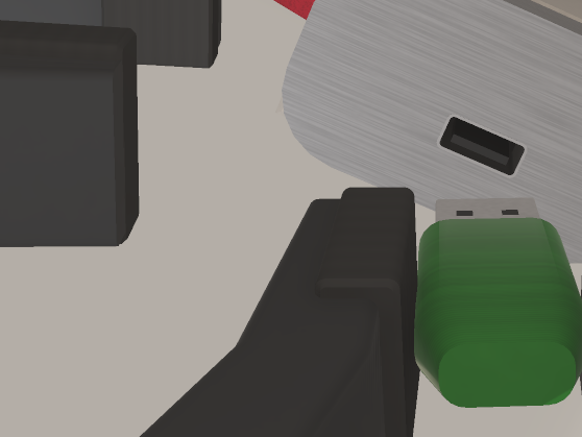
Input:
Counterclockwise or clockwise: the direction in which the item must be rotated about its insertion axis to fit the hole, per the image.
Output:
clockwise
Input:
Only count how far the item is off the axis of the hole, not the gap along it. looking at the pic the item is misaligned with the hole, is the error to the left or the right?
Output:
to the right
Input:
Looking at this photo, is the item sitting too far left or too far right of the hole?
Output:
It's sitting too far right.
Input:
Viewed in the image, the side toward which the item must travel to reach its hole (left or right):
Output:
Left
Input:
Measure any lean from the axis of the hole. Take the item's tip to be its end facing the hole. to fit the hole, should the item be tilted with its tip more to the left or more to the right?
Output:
right
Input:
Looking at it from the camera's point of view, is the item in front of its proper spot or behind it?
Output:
front
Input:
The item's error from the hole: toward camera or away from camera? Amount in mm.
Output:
Toward camera, 2.1 mm.
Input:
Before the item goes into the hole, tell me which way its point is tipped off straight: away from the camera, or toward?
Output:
Away
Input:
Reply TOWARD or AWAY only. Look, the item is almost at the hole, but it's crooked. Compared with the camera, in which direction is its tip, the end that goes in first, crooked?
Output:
AWAY
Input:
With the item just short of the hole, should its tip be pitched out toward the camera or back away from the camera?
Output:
Out toward the camera
